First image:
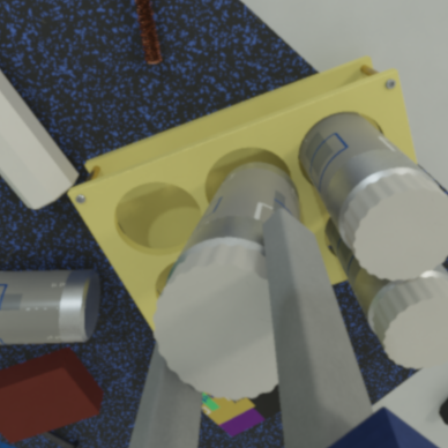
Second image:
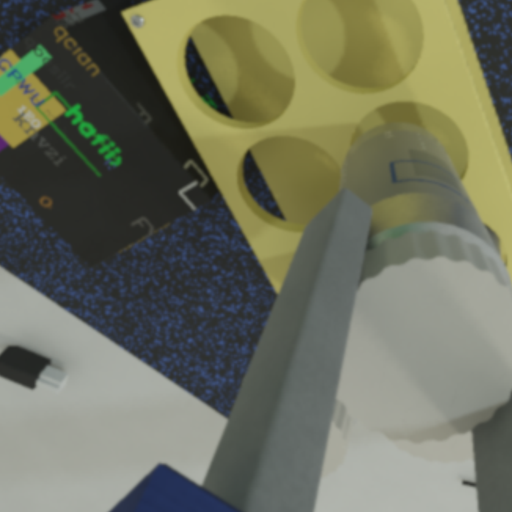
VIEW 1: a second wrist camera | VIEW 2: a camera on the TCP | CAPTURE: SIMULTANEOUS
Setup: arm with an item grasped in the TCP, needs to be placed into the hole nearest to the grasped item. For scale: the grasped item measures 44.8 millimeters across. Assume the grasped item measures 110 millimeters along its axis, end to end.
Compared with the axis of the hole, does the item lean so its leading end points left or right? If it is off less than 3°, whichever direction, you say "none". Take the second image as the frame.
left

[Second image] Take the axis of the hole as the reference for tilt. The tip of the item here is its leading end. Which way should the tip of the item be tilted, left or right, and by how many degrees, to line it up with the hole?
Right, 9 degrees

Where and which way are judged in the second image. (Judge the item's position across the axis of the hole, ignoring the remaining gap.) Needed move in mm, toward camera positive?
5.5 mm

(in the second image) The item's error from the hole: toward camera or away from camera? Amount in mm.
Away from camera, 5.5 mm.

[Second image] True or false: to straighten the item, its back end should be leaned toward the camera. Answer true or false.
false
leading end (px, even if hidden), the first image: (258, 200)
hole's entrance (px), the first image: (248, 187)
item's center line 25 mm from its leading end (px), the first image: (254, 217)
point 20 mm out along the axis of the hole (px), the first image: (253, 206)
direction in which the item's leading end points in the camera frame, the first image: [0.16, -0.16, 0.97]
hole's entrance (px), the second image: (408, 155)
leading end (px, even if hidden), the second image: (396, 173)
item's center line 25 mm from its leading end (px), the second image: (400, 197)
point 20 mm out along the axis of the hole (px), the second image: (402, 182)
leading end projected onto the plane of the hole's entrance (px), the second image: (399, 164)
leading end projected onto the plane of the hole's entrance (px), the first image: (257, 193)

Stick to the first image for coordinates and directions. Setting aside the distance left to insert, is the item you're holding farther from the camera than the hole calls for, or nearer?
Farther

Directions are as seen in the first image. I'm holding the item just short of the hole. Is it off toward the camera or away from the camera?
It's off away from the camera.
